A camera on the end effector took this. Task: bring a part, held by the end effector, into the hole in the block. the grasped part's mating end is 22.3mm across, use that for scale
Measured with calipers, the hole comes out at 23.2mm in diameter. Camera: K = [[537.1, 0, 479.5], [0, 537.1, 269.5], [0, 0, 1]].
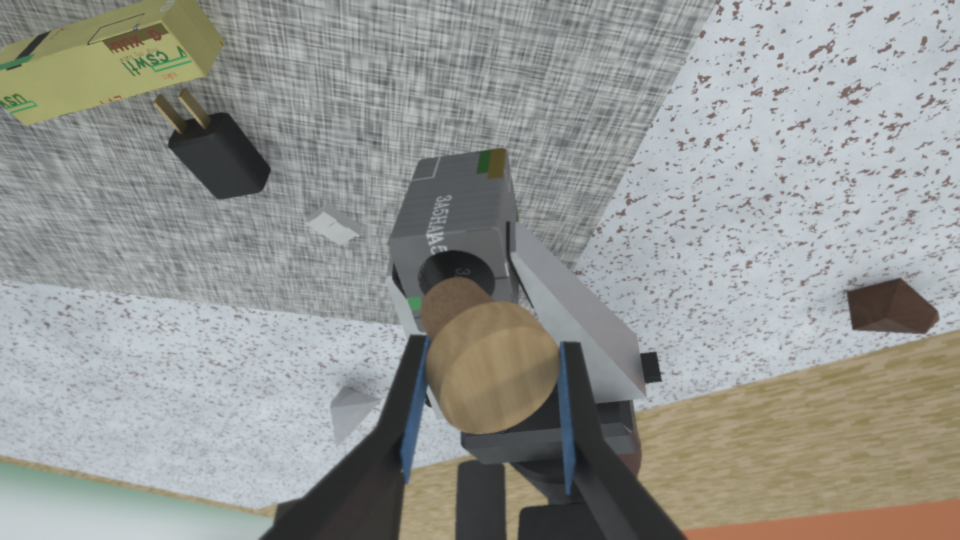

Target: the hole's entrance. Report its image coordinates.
(456, 281)
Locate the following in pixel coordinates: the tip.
(452, 306)
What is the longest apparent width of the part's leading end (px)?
67
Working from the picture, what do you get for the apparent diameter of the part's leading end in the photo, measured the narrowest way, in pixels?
51
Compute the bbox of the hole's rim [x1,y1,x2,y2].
[418, 250, 495, 310]
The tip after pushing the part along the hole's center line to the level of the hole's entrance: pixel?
(456, 282)
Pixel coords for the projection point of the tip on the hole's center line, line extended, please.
(452, 305)
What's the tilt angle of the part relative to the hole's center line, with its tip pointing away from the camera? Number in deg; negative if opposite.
12
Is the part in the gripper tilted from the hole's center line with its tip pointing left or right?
left
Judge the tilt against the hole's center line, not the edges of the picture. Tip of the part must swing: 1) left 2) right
2
